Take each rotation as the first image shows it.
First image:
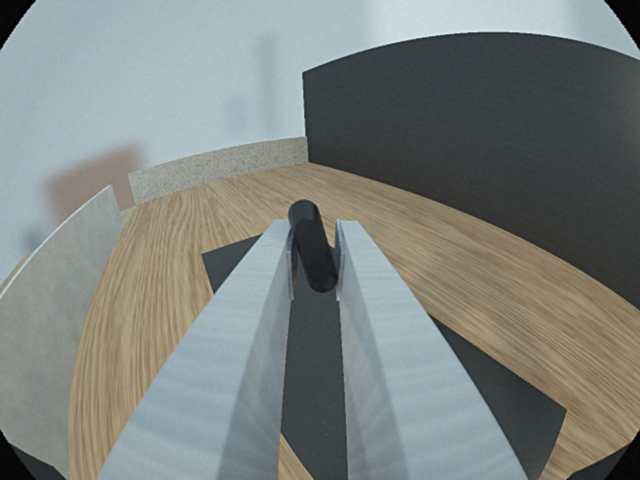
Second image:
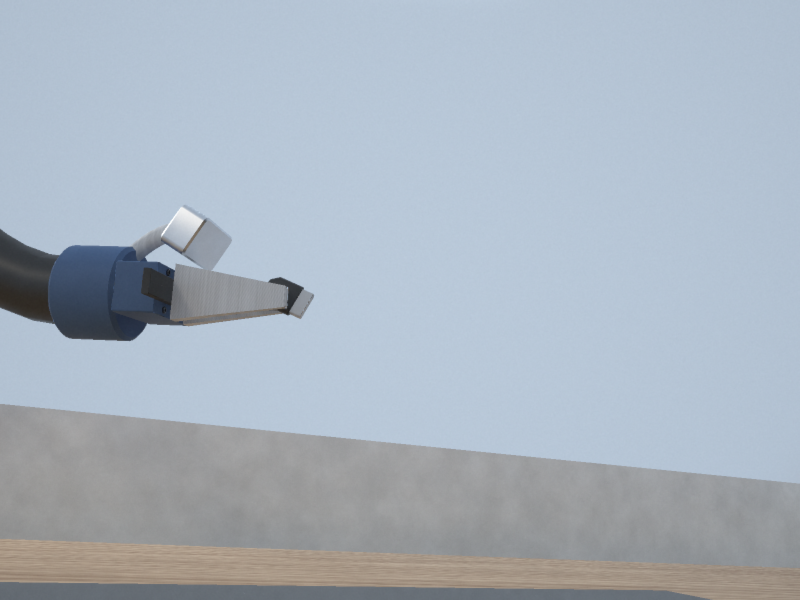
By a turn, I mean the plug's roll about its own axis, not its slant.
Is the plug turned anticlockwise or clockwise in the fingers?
Anticlockwise

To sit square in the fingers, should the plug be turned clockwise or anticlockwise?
Clockwise

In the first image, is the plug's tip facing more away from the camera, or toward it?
Away
